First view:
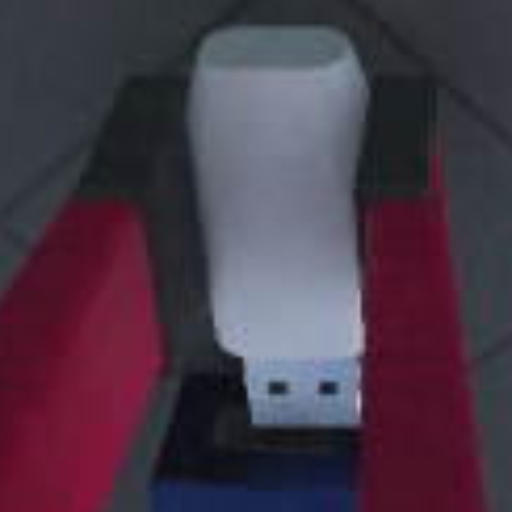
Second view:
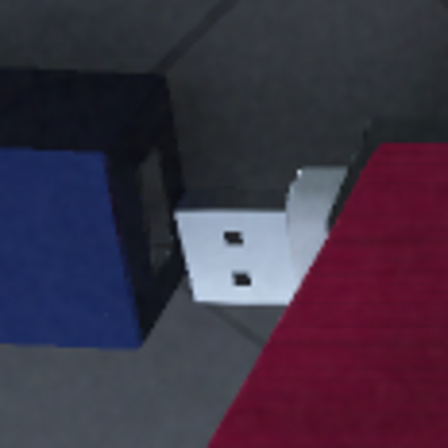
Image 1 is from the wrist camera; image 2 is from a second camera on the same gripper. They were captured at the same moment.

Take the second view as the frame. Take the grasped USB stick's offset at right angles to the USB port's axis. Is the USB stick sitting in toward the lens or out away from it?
out

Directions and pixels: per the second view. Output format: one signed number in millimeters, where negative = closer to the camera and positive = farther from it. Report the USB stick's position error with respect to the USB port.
2.0
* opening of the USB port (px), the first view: [275, 429]
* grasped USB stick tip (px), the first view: [309, 412]
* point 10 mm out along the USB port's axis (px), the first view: [271, 362]
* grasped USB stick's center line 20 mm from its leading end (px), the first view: [295, 269]
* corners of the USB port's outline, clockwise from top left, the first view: [223, 409], [335, 415], [328, 449], [214, 443]
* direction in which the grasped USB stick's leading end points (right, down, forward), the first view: [0.00, 0.87, 0.49]
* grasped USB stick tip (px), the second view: [190, 245]
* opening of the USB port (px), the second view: [155, 211]
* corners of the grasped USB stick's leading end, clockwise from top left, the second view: [187, 186], [207, 277], [193, 303], [172, 211]
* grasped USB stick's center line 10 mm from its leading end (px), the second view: [284, 246]
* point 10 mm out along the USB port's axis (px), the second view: [251, 215]
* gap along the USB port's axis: 3.3 mm
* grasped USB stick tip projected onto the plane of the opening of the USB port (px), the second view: [159, 244]
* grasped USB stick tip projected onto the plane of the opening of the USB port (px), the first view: [310, 433]
